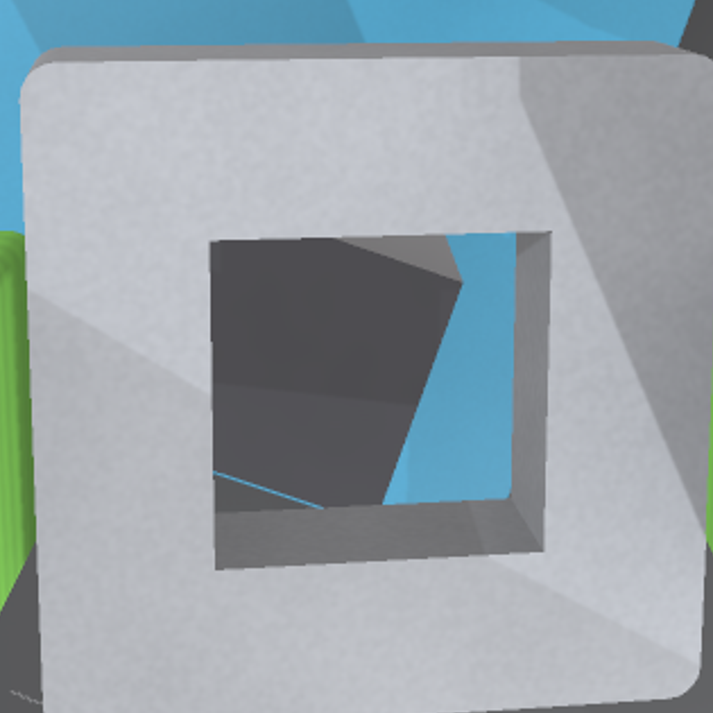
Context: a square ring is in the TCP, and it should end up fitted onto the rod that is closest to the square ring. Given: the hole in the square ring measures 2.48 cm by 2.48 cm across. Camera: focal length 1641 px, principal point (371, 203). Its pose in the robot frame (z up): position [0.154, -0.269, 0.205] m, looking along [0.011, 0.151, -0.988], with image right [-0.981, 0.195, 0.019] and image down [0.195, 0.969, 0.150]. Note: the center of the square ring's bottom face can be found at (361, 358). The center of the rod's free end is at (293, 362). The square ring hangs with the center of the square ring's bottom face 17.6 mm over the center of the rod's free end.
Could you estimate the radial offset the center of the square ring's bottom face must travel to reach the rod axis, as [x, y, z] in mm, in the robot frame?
[6.7, 3.5, 0.0]

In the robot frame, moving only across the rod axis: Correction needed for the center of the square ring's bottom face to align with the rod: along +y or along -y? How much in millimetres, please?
+y, 3.5 mm

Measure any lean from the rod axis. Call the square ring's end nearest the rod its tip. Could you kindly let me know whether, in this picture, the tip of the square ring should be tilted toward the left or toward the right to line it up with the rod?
The tip should be tilted toward the right.

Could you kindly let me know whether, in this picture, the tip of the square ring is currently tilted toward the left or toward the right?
The tip is tilted toward the left.

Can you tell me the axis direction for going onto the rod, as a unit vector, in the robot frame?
[0.00, 0.00, -1.00]

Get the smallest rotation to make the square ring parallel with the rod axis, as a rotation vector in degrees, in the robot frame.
[4, 6, 0]

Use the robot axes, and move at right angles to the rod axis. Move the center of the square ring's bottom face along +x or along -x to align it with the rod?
+x

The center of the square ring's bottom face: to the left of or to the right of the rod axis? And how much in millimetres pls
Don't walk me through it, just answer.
Right, 5.9 mm

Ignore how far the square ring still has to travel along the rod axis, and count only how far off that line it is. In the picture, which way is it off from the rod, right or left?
right

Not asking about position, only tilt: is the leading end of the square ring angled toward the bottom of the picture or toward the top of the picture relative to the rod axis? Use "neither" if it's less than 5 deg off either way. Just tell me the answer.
neither

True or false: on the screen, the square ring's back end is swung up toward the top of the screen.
False

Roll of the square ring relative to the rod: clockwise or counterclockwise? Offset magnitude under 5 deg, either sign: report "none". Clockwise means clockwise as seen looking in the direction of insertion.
Counterclockwise

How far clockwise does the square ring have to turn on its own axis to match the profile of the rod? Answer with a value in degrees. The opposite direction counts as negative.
19

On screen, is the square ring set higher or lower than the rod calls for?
higher

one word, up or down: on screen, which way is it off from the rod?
up
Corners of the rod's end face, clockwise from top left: (210, 195), (463, 282), (374, 524), (126, 442)
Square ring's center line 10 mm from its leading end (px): (380, 397)
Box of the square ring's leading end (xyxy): [28, 39, 678, 671]
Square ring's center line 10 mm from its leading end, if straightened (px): (363, 391)
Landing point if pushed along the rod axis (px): (359, 311)
